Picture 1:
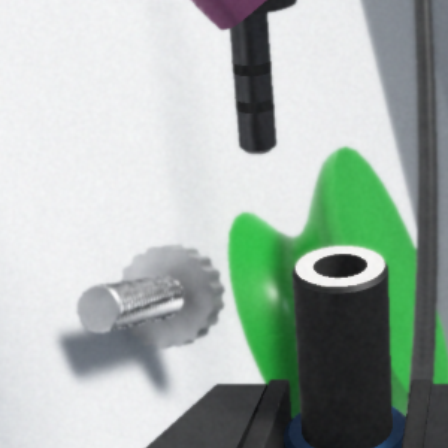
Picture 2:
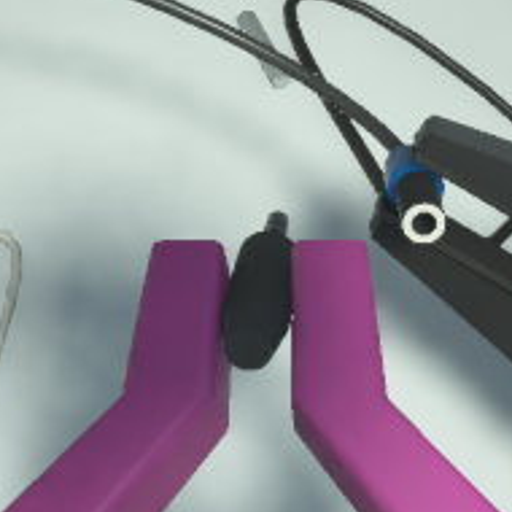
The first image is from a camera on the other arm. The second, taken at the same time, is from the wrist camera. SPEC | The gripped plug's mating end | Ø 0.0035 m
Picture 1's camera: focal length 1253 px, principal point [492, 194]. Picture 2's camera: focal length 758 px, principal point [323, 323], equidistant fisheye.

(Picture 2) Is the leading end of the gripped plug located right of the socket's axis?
No
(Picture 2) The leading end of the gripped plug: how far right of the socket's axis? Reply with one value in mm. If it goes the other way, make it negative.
-23
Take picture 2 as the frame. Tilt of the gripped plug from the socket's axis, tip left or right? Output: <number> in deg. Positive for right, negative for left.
1
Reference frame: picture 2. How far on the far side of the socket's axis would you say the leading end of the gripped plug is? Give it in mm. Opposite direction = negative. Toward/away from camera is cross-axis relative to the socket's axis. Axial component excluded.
-2
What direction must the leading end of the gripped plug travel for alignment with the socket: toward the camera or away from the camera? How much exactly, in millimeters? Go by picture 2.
2 mm away
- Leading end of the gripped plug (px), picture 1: [258, 150]
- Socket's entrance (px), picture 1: [340, 266]
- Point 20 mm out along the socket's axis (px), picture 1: [329, 17]
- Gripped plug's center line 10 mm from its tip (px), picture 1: [250, 46]
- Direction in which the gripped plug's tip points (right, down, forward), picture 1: [0.00, 0.92, 0.38]
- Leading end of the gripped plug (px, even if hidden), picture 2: [278, 219]
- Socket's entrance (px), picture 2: [424, 223]
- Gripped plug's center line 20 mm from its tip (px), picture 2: [264, 278]
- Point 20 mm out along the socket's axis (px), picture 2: [438, 282]
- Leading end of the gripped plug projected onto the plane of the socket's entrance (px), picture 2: [278, 216]
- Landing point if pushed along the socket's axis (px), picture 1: [259, 162]
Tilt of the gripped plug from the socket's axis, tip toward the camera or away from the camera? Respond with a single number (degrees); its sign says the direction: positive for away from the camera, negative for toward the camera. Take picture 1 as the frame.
-1
